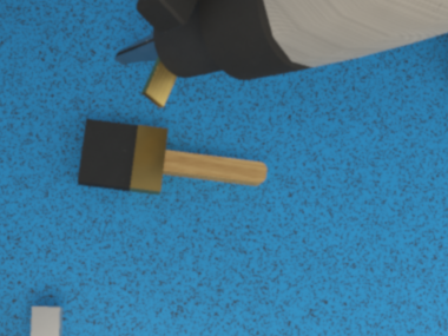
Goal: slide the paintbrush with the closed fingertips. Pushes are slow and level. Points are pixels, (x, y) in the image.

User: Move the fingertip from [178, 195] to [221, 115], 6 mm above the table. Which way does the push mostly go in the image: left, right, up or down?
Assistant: up

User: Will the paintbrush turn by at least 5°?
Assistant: Yes
